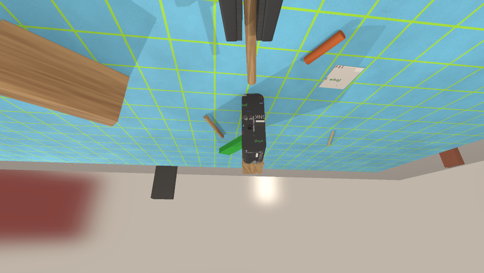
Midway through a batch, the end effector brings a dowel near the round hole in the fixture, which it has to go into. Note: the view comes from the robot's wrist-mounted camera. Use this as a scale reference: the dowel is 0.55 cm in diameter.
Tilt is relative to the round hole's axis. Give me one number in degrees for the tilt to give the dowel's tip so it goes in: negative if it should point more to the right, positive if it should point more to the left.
+1.8°
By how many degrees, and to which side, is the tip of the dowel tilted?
1.8° to the right
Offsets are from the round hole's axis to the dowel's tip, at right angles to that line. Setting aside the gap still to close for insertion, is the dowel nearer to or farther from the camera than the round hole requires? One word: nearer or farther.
nearer
